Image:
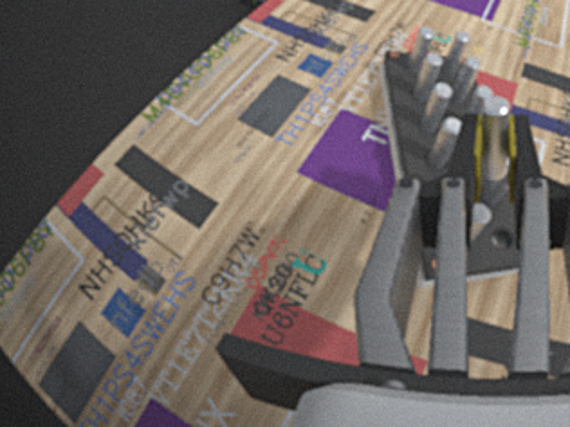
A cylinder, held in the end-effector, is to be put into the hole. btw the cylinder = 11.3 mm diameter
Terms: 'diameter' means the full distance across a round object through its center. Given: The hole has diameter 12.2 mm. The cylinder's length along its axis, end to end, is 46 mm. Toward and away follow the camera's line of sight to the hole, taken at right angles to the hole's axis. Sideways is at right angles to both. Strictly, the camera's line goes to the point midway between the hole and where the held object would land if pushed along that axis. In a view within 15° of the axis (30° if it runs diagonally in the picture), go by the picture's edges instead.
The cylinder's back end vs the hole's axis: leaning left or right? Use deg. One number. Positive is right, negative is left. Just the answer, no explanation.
-18
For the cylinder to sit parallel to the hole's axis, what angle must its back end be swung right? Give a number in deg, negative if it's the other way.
18
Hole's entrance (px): [503, 237]
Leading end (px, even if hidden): [494, 172]
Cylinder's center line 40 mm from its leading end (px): [495, 114]
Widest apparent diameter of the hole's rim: 22 px
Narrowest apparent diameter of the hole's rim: 18 px
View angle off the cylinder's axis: 37°
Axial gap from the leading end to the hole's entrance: 43.5 mm
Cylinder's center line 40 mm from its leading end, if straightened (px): [529, 118]
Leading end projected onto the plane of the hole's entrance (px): [465, 215]
